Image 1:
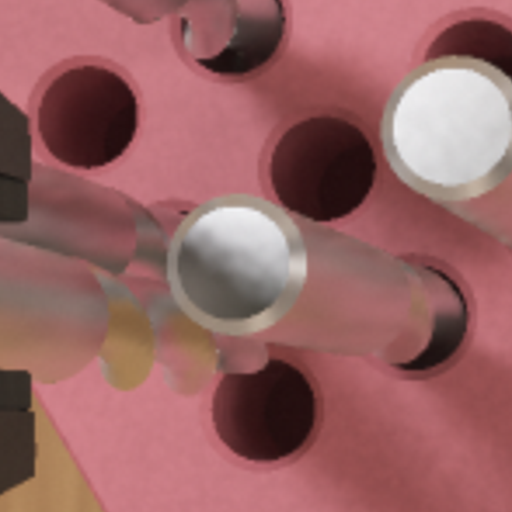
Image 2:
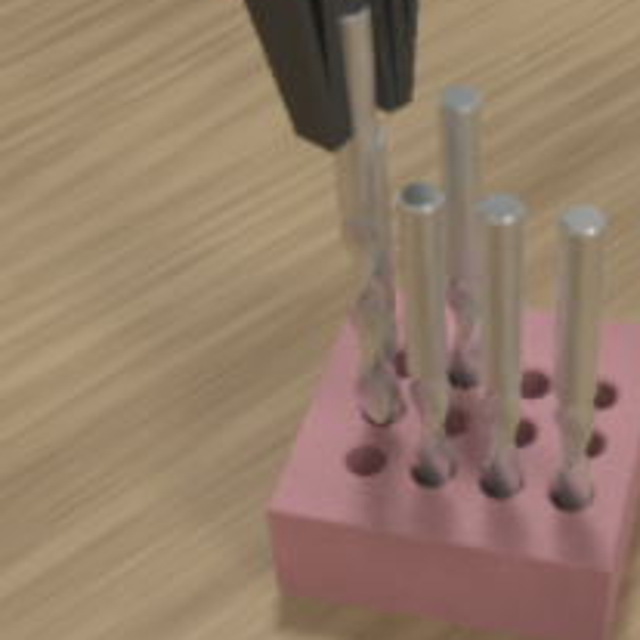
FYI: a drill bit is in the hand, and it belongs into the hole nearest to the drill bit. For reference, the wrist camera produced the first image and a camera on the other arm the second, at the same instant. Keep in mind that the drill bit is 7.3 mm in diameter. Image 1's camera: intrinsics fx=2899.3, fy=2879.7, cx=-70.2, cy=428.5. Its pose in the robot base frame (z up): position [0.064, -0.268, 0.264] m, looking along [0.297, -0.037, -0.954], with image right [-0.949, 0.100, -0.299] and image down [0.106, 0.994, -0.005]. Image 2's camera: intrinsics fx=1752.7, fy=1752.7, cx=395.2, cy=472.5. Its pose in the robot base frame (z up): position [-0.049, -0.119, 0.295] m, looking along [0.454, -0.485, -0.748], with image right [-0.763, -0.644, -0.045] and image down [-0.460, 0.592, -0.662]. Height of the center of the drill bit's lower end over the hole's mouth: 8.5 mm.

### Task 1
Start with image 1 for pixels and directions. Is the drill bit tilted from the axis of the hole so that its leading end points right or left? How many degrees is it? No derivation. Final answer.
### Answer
0 deg
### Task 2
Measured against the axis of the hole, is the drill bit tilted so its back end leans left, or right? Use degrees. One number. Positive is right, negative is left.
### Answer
0
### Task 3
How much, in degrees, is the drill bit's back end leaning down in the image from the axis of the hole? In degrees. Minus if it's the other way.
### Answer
0
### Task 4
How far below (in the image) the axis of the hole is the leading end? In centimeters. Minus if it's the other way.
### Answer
-0.4
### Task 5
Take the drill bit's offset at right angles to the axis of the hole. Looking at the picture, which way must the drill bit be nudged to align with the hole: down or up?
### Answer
Down
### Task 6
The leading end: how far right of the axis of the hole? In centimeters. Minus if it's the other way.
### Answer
-0.1
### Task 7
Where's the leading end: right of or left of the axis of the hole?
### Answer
left
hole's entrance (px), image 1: (261, 409)
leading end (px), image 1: (219, 348)
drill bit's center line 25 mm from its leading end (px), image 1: (139, 334)
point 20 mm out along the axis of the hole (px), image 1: (204, 405)
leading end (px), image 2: (374, 410)
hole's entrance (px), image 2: (365, 457)
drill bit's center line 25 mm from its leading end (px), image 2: (367, 310)
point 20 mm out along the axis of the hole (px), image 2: (358, 382)
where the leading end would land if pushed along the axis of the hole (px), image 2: (376, 442)
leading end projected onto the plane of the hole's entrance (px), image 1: (243, 352)
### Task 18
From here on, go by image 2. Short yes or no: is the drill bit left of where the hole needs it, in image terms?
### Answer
No
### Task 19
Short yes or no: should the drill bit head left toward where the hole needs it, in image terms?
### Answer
Yes
